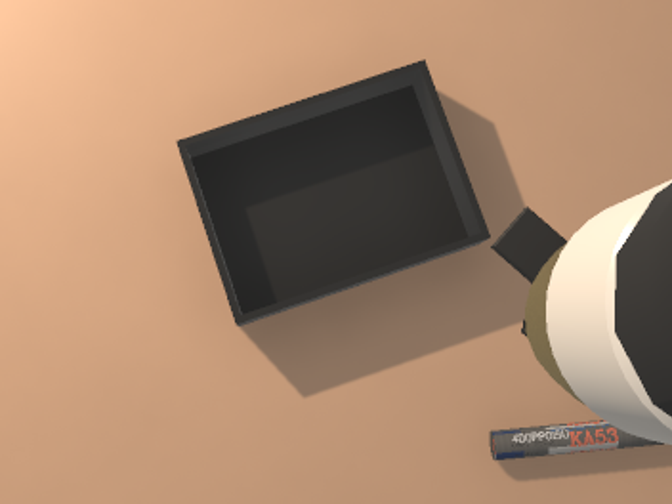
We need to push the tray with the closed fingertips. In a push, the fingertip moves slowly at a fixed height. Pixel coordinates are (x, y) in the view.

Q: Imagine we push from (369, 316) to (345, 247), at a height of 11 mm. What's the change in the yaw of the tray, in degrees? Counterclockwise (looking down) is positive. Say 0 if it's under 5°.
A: 0
